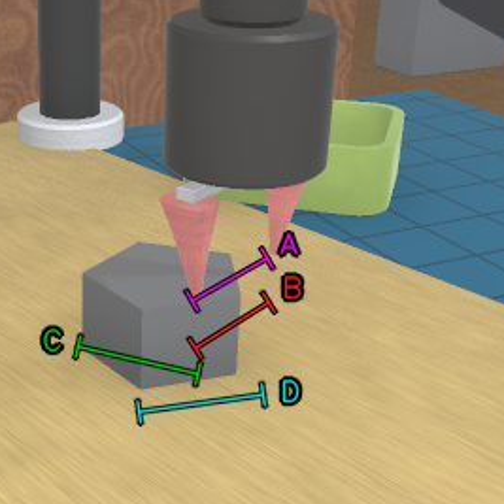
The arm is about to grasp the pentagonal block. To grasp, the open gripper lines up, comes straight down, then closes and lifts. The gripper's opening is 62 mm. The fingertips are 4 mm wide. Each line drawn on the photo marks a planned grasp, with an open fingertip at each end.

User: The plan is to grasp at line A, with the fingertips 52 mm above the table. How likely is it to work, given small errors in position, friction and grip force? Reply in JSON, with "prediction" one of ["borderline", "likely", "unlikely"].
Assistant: {"prediction": "unlikely"}
